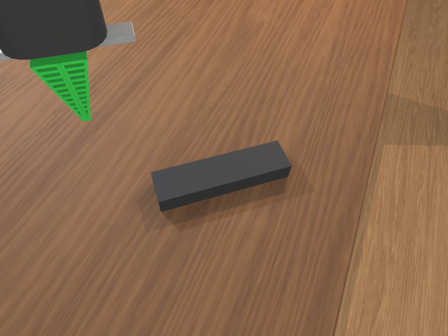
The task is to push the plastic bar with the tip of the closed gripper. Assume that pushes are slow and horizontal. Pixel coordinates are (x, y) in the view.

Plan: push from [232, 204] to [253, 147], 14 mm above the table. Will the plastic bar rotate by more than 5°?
Yes.
